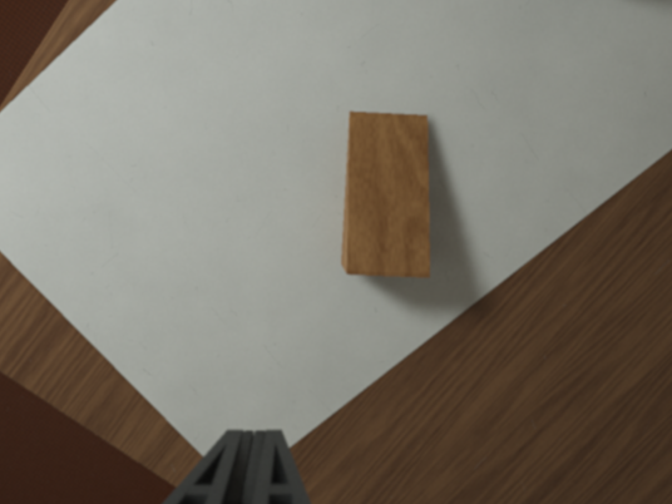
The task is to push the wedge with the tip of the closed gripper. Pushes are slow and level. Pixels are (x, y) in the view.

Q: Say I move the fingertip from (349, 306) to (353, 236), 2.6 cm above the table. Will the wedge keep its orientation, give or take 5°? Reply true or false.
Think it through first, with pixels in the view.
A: In the view, it goes mostly up.
The center of mass is at (384, 213). Projected to the push's height, it's at (389, 215).
The push's line passes left of the center of mass.
Pushing up, left of the center of mass, turns it clockwise.
Answer: false
